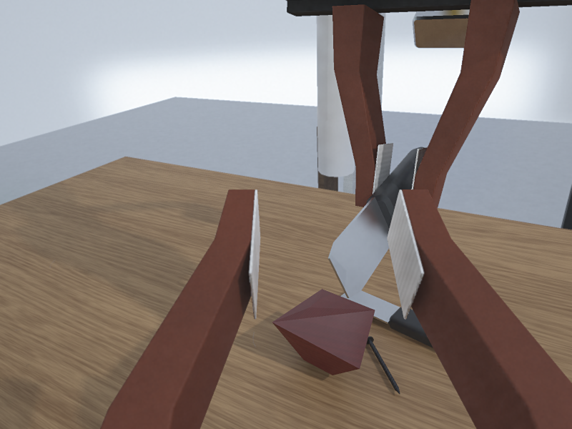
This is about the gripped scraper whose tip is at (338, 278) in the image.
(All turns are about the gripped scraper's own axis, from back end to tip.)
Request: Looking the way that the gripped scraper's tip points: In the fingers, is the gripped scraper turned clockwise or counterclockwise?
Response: clockwise
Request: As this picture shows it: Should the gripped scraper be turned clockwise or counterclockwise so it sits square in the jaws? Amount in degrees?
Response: 25° clockwise
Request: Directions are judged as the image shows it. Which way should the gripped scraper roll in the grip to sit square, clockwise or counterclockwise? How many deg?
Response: 25° clockwise
